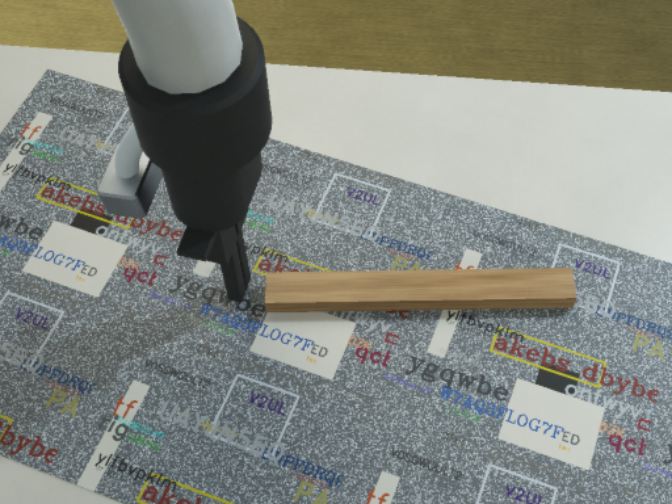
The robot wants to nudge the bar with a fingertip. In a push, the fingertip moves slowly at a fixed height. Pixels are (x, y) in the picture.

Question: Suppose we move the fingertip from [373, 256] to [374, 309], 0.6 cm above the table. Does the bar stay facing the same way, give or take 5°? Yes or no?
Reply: No
